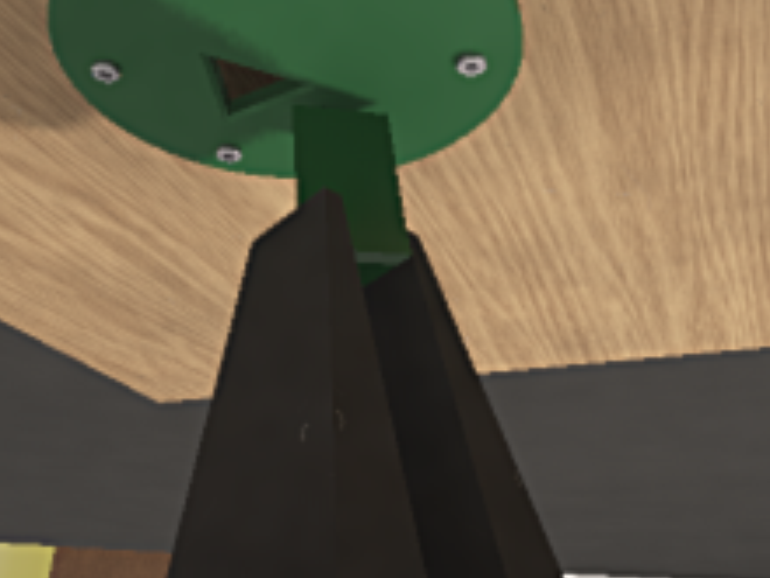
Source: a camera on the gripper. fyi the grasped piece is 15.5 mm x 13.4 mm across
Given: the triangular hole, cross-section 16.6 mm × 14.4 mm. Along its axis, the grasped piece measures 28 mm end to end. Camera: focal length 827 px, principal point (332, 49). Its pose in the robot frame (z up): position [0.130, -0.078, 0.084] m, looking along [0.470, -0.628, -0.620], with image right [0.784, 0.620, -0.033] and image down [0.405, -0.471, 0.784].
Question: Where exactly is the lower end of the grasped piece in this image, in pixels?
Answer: (333, 124)
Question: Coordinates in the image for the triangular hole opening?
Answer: (247, 89)
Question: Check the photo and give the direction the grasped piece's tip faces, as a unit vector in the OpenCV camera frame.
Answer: [-0.07, -0.67, 0.74]
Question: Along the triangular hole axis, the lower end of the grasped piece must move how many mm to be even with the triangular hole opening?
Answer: 2 mm
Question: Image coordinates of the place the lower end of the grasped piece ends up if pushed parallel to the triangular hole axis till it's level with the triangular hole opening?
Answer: (334, 111)
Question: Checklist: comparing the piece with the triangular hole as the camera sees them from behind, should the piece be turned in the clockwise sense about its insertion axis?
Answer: Yes
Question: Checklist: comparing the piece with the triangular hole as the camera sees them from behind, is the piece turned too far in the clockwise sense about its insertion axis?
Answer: No
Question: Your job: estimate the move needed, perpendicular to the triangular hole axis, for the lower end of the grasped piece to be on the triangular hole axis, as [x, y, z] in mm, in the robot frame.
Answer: [-14.1, -4.0, 0.0]
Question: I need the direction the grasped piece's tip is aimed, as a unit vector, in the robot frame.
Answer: [0.02, -0.19, -0.98]
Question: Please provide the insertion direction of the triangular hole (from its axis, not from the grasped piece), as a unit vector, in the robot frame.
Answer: [0.00, 0.00, -1.00]
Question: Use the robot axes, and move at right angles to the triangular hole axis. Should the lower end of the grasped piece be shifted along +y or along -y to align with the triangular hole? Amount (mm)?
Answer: -y, 4 mm
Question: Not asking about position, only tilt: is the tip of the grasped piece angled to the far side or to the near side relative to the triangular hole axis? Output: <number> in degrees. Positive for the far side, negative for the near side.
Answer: 10
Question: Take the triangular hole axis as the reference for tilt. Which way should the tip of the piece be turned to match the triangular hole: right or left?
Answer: Right
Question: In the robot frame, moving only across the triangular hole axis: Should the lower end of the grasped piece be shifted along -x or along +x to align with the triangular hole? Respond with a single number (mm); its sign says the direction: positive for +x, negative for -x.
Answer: -14
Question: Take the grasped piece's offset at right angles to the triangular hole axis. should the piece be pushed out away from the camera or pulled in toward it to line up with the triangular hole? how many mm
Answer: pulled in toward the camera, 4 mm
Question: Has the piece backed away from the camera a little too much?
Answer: Yes
